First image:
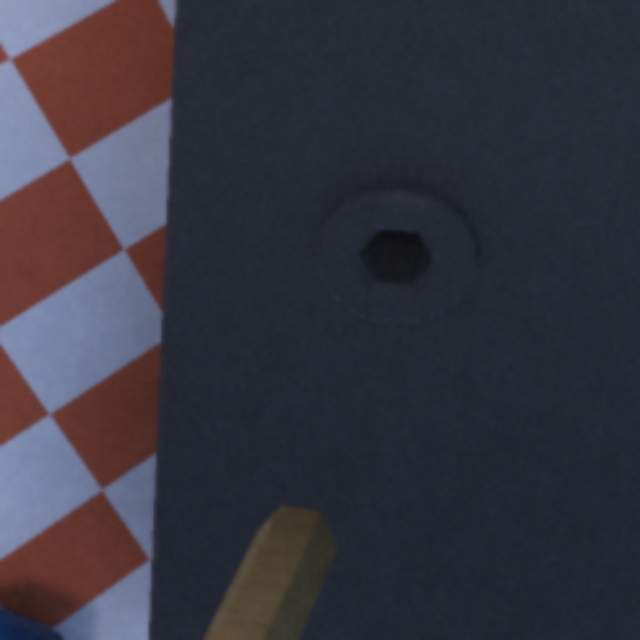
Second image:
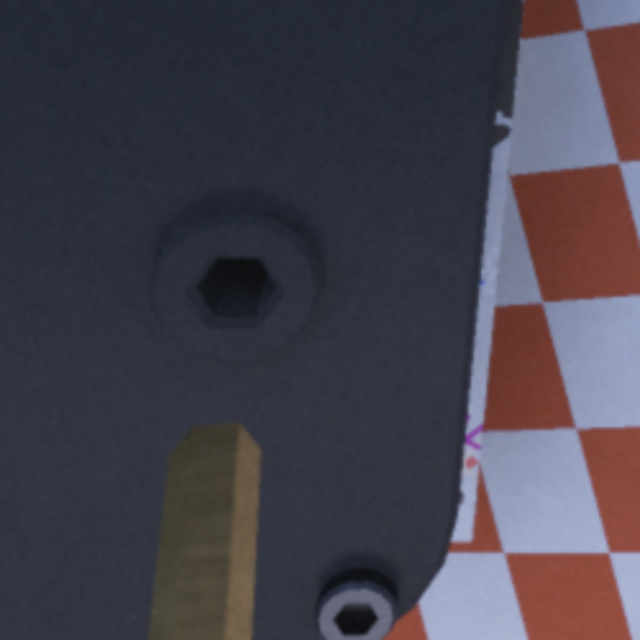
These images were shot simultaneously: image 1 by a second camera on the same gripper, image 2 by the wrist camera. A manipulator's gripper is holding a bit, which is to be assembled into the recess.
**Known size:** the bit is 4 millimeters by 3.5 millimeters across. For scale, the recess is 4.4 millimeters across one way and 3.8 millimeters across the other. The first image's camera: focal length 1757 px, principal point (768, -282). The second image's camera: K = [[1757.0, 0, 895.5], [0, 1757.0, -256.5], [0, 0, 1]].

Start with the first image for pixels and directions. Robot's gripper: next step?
Swing the bit's rear end 7° right and 7° farther from the camera, pivoting on its tip. Shift the bit 1 mm right and 3 mm closer to the camera. Then push it straight in.
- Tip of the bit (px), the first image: (299, 536)
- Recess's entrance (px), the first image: (395, 262)
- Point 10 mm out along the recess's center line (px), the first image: (364, 385)
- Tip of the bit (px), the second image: (215, 449)
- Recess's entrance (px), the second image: (235, 292)
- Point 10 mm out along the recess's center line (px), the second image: (204, 398)
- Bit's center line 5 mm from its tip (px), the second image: (208, 533)
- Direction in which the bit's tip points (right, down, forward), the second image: [-0.28, -0.39, 0.88]
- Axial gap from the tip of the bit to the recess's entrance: 18 mm
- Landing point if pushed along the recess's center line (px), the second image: (268, 251)
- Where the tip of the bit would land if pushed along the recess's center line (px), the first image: (363, 296)
